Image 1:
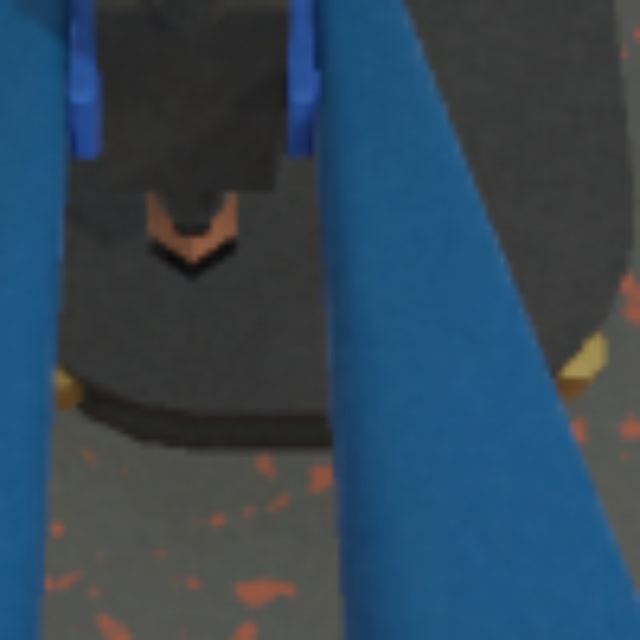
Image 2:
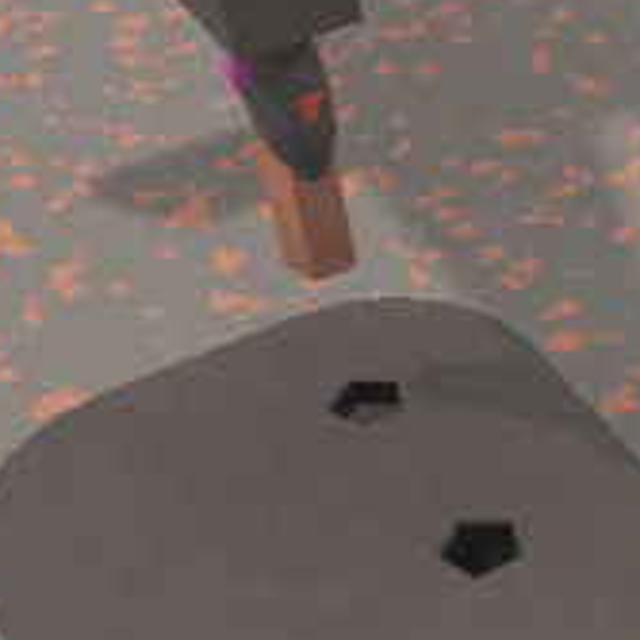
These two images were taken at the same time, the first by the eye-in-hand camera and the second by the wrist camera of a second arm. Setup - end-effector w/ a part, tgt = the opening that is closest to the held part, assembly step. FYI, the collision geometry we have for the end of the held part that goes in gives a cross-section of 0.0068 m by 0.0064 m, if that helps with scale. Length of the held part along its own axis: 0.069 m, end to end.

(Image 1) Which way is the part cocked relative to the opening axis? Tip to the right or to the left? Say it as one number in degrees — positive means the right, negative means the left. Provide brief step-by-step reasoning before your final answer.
Tip at (192,220)
30 mm back along its center line: (192,70)
If it were straight, that would be at (192,71)
The difference has a component of 0.1 px to the left
At about 15.38 px/mm, that's 0.1 / 15.38 = 0.0 mm
Its upper end leans asin(0.0 / 30) = 0° that way
Answer: 0

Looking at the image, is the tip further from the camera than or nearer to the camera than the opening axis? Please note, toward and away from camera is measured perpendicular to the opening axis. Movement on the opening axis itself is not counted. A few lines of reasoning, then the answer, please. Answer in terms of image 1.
Image 1: tip at (192,220), opening at (192,235)
Image 2: tip at (323,259), opening at (367,398)
Let g be the gap along the axis, d the offset away from image 1's camera, and s the offset to the right in image 1
s ≈ 0.0 mm
In image 1 it looks 1.2 mm out along the axis: 0.32 g + 0.95 d = 1.2
In image 2 it looks 13.1 mm out along the axis: 0.76 g - 0.62 d - 0.19 s = 13.1
Solving: g = 14.3 mm, d = -3.6 mm
Answer: Nearer

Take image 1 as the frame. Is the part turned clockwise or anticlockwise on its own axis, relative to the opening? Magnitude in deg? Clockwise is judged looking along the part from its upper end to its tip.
0°
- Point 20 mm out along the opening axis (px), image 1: (192,152)
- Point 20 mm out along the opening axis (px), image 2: (328,227)
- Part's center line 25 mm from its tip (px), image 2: (267,11)
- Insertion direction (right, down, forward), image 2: [0.02, 0.73, 0.68]
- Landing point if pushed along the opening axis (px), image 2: (351,378)
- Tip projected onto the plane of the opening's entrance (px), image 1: (192,275)

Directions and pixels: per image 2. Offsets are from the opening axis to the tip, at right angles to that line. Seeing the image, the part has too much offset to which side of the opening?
The left

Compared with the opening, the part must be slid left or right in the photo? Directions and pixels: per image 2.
Right
